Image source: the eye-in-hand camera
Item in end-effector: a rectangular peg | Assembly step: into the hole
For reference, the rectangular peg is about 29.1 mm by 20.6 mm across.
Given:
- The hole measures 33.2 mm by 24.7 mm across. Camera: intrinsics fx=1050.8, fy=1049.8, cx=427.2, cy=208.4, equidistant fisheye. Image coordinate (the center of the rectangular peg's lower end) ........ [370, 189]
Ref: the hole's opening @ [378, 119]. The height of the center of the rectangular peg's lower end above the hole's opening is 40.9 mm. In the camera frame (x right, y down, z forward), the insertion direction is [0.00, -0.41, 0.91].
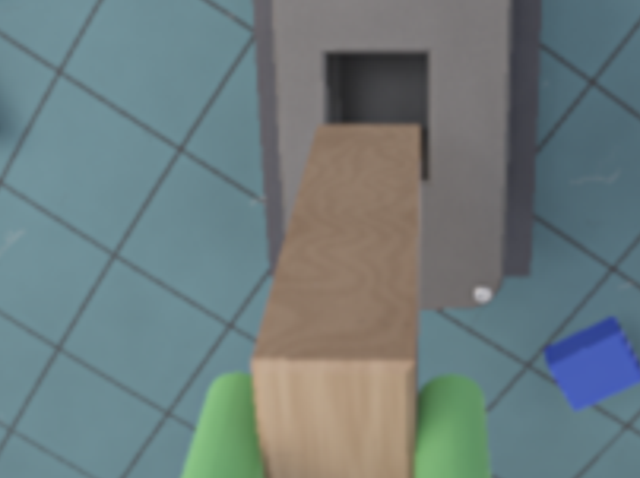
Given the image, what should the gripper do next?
It's lined up and straight, so push it straight in.

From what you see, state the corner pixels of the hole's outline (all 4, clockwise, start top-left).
[325, 53], [429, 53], [429, 182], [330, 182]

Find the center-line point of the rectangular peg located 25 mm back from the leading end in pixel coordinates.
[363, 242]

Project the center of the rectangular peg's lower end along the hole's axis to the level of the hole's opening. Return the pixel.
[378, 123]

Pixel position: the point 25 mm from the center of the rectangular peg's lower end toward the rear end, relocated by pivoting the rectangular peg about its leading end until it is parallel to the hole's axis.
[363, 242]

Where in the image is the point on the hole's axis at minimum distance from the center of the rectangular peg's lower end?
[370, 184]
